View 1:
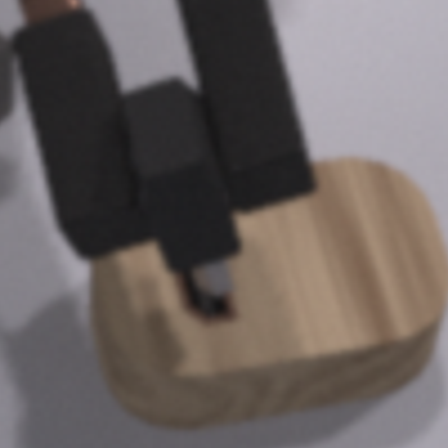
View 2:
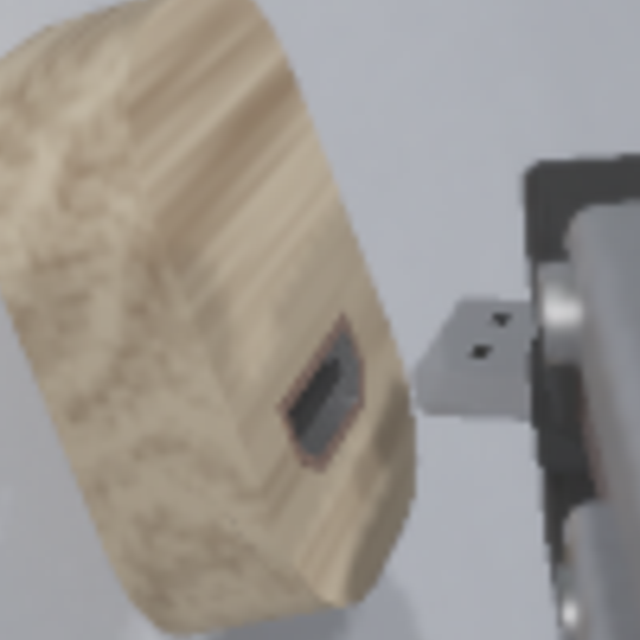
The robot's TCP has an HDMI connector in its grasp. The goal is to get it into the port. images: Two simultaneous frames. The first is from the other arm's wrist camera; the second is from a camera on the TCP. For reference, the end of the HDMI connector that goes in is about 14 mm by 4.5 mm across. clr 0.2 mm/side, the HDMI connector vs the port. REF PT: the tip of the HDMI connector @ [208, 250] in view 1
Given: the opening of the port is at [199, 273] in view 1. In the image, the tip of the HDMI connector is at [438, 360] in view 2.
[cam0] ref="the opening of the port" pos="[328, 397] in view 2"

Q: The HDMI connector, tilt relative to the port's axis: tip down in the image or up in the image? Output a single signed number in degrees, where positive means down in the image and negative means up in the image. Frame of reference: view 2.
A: -15

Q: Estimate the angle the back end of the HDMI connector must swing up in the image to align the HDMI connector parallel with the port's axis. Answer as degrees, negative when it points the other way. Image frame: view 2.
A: 15

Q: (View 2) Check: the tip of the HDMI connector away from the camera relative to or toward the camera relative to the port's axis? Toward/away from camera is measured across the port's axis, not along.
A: away

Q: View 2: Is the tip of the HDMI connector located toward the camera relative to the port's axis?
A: no

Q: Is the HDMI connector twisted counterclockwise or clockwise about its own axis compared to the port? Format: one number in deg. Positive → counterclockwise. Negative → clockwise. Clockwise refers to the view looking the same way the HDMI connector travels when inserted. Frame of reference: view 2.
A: -3

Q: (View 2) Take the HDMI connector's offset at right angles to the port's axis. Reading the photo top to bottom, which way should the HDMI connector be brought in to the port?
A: Toward the bottom
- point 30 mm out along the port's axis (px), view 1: [216, 128]
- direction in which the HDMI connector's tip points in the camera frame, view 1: [0.28, 0.36, 0.89]
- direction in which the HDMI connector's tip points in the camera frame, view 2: [-0.96, 0.02, 0.29]
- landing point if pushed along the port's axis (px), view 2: [338, 382]
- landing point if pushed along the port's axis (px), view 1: [203, 289]

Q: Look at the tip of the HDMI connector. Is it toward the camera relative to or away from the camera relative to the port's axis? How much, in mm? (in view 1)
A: toward, 2.4 mm
